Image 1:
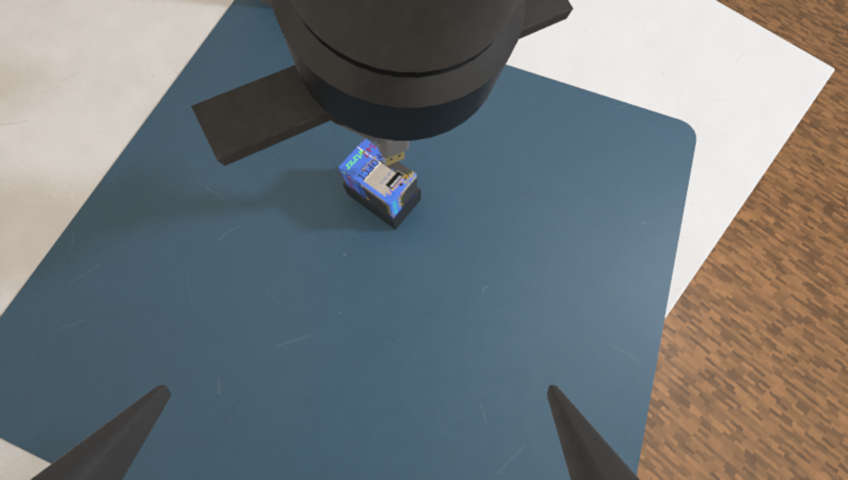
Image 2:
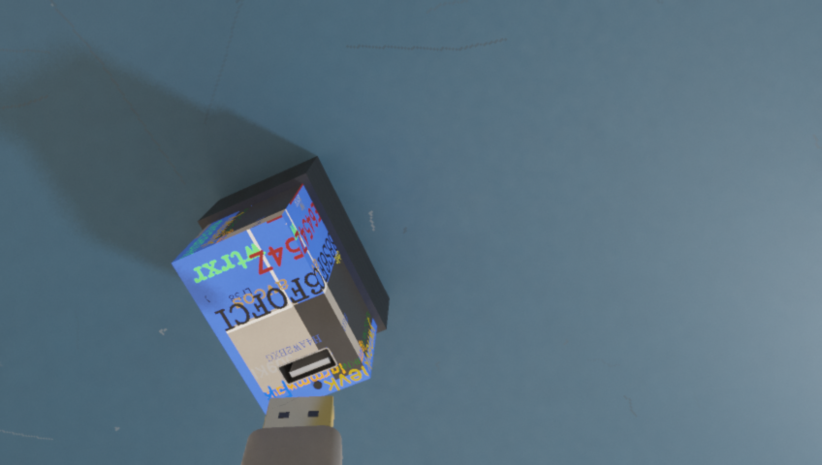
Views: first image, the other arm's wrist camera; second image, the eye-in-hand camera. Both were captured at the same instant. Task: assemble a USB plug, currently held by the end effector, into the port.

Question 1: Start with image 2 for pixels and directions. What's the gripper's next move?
Tilt the USB plug's tail end 5 degrees left, pivoting on its tip. Twist it 24 degrees counterclockwise, as seen from its tail end. Move the USB plug 0.0013 m left and 0.0036 m to the far side. Then guide it straight in.
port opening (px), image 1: (394, 180)
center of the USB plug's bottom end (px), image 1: (393, 159)
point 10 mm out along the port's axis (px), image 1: (393, 172)
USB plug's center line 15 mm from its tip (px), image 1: (393, 144)
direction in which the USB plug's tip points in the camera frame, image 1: [-0.09, 0.33, 0.94]
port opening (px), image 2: (307, 366)
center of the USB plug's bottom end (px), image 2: (302, 405)
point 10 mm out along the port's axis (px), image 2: (299, 392)
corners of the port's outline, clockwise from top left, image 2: (278, 367), (327, 348), (336, 365), (288, 384)
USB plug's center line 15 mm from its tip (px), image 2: (294, 459)
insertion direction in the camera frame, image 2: [0.02, -0.34, 0.94]
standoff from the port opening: 0.0187 m
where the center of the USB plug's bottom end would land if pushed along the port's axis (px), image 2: (317, 354)
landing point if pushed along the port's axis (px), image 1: (395, 174)
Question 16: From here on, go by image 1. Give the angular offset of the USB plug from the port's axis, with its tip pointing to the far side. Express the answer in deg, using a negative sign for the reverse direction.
-1
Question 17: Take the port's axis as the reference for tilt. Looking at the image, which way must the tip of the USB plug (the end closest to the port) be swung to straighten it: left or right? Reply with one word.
right
